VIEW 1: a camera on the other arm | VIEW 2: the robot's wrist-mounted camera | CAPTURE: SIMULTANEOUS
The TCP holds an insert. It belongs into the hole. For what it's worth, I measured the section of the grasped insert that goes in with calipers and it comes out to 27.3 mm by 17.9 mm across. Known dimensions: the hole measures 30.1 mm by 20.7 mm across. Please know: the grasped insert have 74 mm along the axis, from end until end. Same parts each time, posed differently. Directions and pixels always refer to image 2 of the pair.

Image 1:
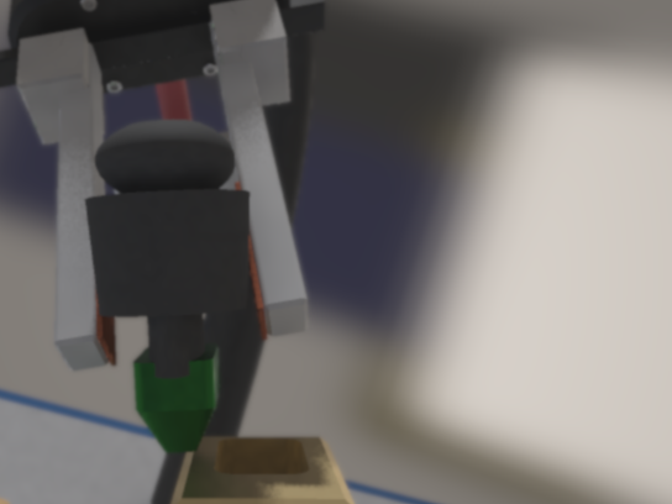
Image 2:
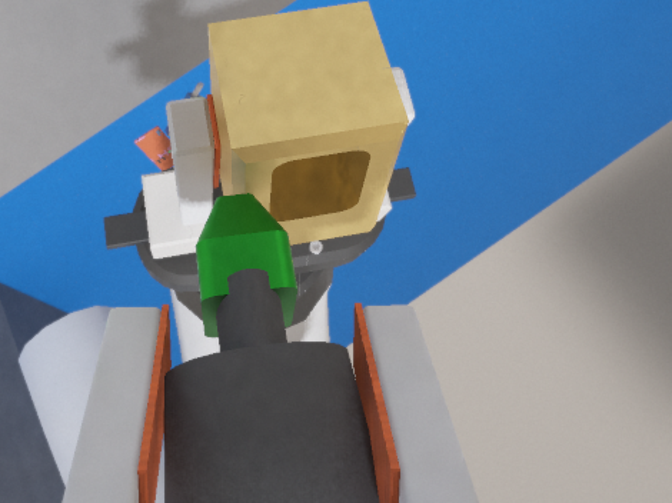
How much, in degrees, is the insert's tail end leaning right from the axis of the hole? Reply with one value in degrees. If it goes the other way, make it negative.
-3
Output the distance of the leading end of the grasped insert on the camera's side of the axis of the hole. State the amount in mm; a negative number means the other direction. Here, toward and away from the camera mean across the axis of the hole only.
4.0
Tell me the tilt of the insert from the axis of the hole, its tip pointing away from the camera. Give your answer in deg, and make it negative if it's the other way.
-1
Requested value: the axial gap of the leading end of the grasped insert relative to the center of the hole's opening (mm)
1.7 mm

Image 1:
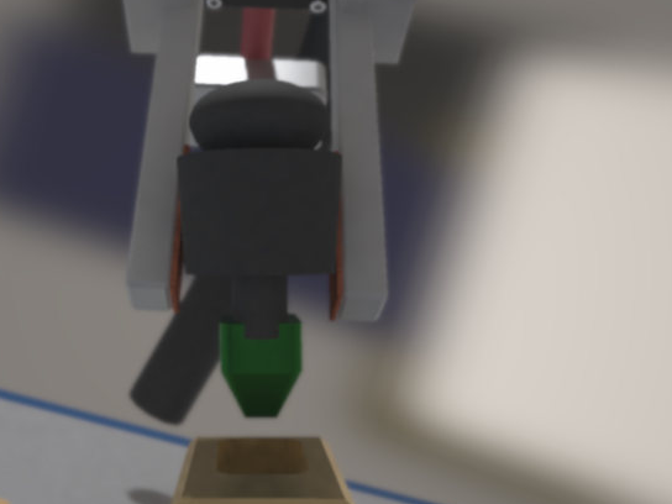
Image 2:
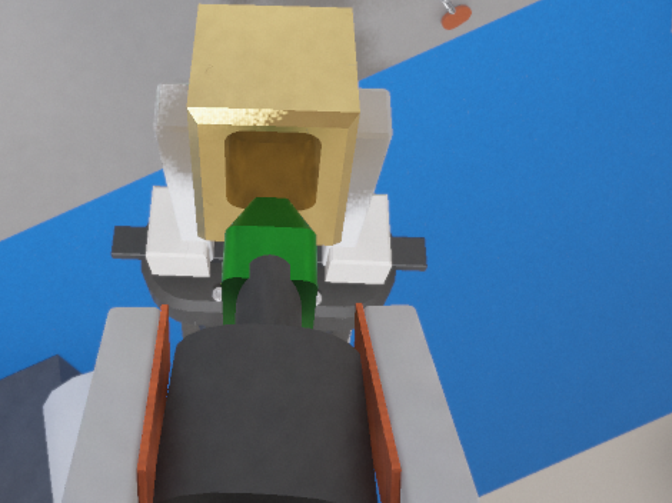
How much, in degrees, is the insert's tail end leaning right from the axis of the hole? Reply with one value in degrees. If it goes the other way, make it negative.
0
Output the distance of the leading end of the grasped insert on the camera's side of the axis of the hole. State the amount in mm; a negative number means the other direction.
0.0
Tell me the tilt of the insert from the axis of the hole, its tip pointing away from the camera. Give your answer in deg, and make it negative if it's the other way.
0
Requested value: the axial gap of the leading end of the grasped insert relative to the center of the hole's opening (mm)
9.9 mm

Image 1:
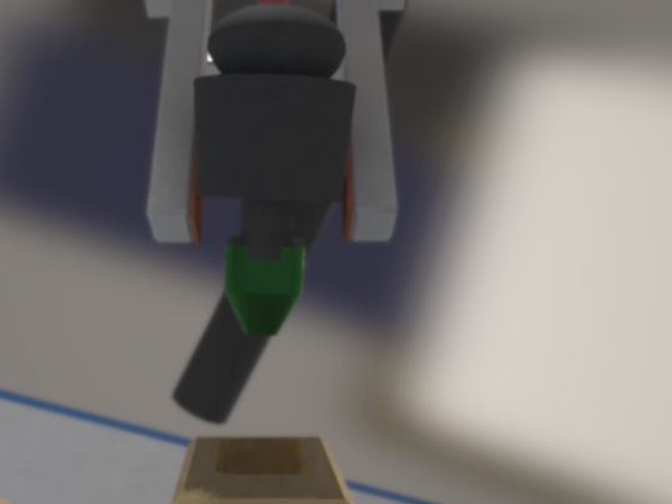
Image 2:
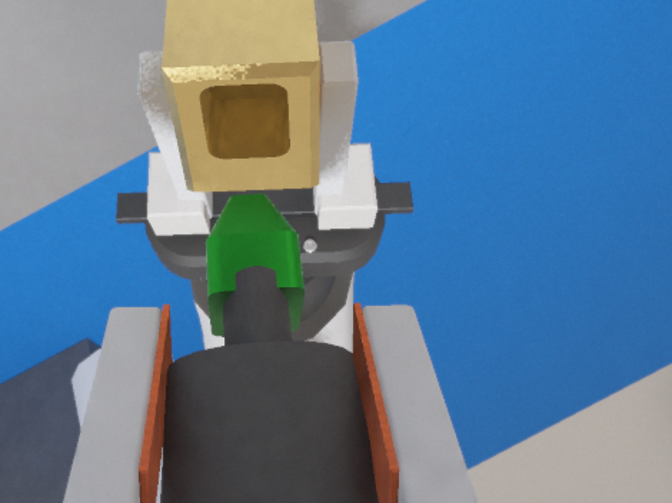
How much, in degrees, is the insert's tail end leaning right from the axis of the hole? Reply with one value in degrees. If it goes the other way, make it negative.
3
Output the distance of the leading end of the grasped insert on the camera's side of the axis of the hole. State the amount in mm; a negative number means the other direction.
9.5
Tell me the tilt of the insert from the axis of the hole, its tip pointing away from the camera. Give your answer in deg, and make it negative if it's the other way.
-6
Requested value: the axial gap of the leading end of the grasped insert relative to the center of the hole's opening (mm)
28.1 mm

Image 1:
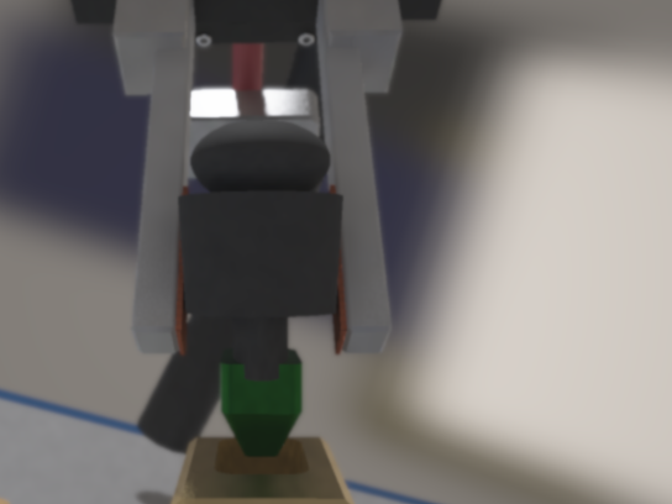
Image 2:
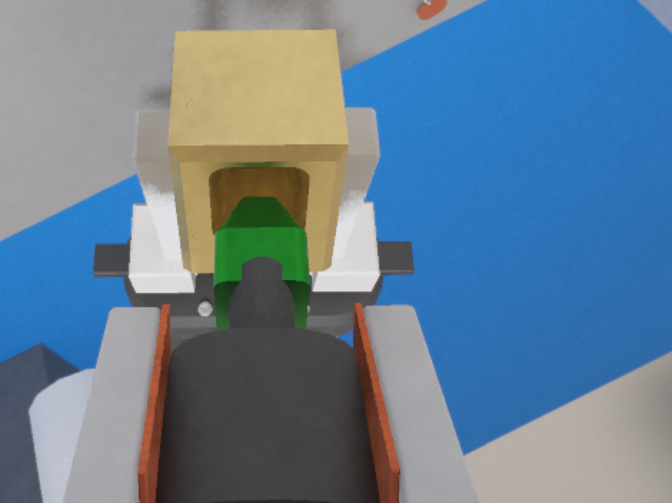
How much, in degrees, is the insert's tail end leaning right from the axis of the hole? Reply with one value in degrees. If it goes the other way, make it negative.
0
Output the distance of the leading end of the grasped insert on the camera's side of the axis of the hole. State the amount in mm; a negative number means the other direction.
0.0
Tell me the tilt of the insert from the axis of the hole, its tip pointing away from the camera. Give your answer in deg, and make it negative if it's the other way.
0
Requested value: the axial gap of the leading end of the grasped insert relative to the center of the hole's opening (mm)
1.1 mm

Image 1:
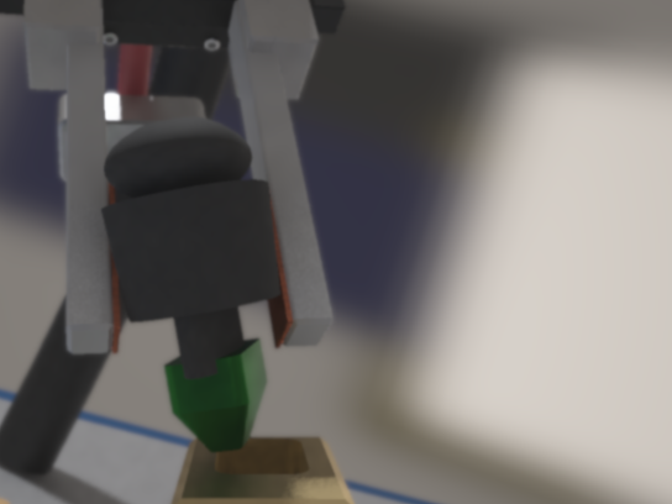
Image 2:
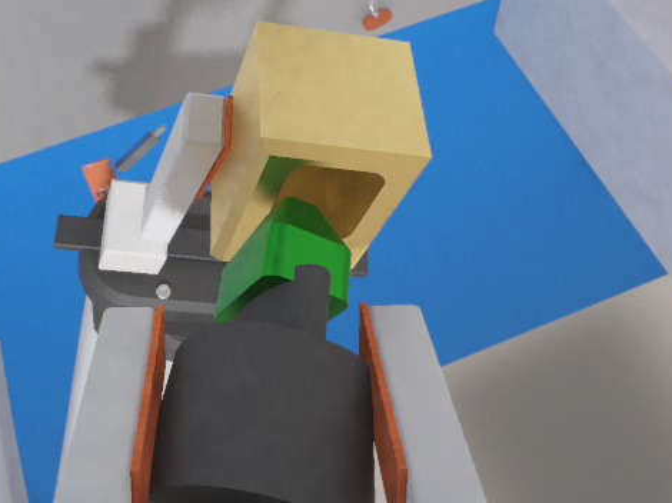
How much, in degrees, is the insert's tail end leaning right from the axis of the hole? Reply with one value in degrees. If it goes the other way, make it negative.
-9
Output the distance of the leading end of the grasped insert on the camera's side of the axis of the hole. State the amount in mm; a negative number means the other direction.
2.1
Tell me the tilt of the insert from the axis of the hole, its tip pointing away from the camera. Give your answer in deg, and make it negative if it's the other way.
3
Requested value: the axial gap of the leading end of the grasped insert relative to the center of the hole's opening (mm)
2.5 mm
